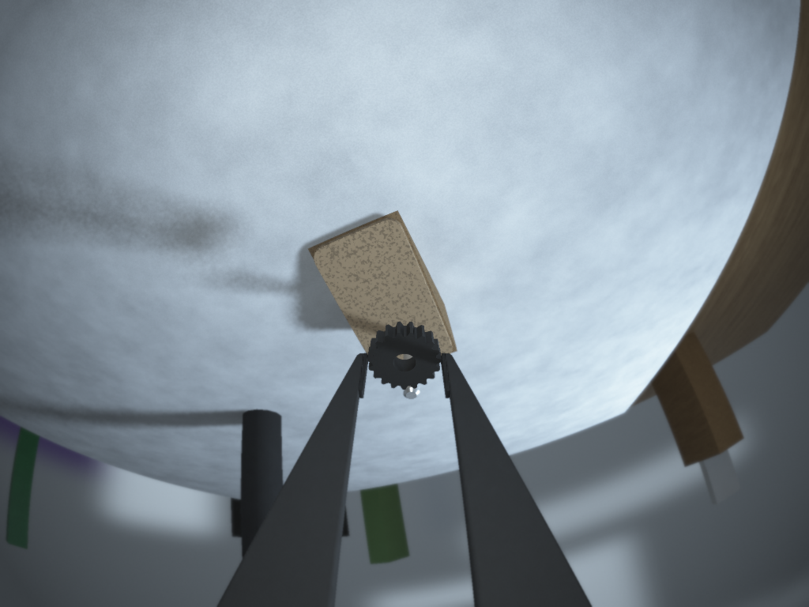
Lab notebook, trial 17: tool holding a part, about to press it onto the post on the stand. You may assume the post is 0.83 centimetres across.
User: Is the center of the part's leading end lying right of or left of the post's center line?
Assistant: Left

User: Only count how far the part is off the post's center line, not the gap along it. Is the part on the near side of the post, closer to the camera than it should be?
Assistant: Yes
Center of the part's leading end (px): (404, 351)
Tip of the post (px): (411, 395)
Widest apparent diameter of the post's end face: 11 px
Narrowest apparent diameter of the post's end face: 7 px
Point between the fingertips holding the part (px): (404, 356)
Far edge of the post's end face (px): (411, 399)
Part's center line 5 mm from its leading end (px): (404, 358)
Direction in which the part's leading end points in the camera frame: [0.00, -0.50, 0.87]
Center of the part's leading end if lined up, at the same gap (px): (411, 398)
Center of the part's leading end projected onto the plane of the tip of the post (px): (404, 348)
